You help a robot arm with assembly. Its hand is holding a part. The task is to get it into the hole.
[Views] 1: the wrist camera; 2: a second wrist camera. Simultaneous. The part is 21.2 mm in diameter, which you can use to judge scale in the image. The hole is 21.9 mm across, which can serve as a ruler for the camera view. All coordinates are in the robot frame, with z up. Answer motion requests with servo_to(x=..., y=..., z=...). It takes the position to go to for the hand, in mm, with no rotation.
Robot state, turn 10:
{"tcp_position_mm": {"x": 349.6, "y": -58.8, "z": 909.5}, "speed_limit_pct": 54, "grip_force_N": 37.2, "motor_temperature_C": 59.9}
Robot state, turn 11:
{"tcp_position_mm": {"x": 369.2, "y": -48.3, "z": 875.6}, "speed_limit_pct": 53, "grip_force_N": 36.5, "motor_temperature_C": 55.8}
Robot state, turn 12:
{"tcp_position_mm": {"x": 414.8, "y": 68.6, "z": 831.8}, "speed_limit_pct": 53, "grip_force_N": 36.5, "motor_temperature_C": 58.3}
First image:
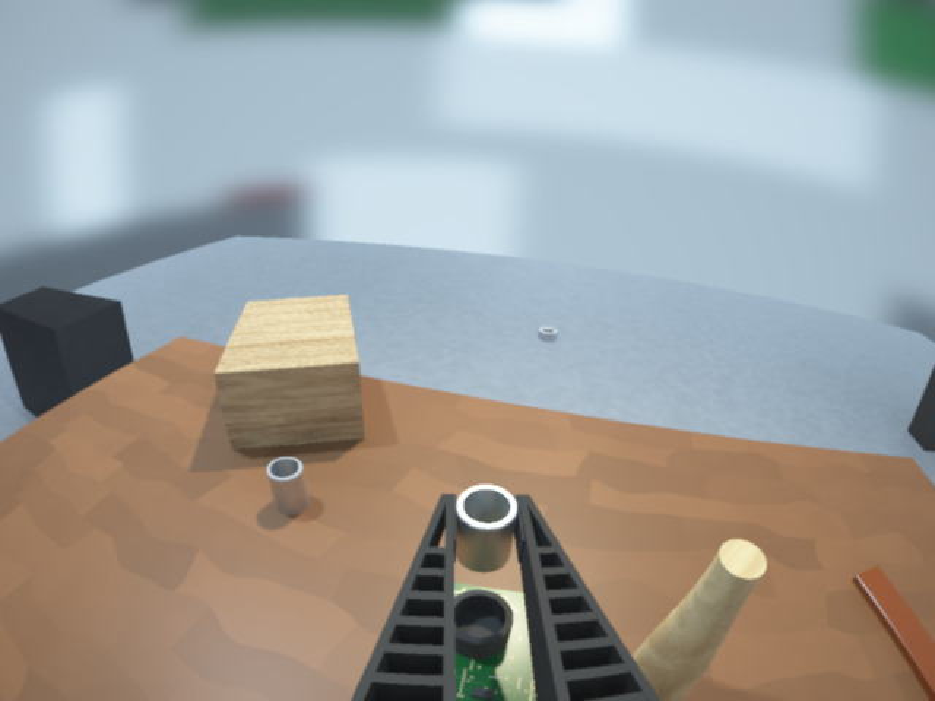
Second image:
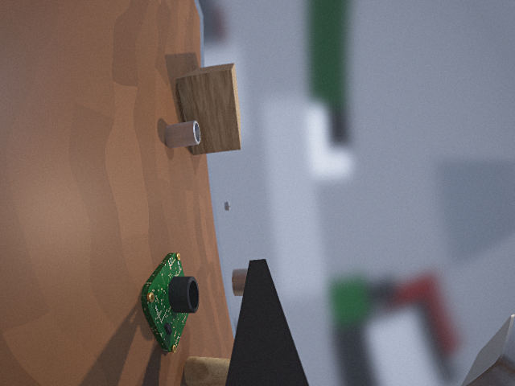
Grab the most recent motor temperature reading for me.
58.3 C

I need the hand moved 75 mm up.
servo_to(x=414.8, y=68.6, z=906.8)

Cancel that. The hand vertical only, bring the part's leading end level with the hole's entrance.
servo_to(x=414.8, y=68.6, z=801.7)
